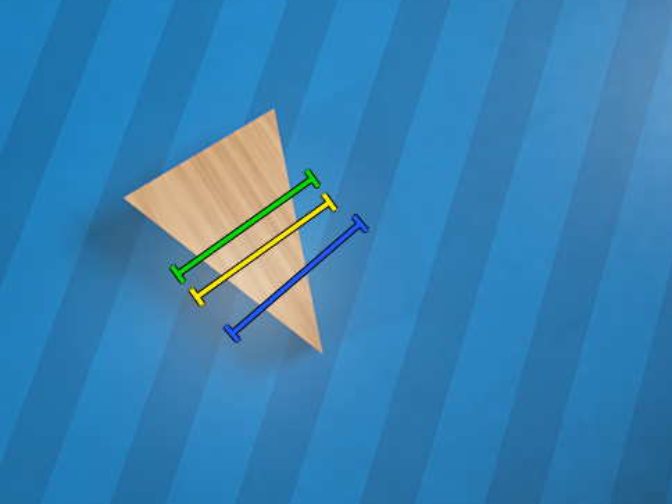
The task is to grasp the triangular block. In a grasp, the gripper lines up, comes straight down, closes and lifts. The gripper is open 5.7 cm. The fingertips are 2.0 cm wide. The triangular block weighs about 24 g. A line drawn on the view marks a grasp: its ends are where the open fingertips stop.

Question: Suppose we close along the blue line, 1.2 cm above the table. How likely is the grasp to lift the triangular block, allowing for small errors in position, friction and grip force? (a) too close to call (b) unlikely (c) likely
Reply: c
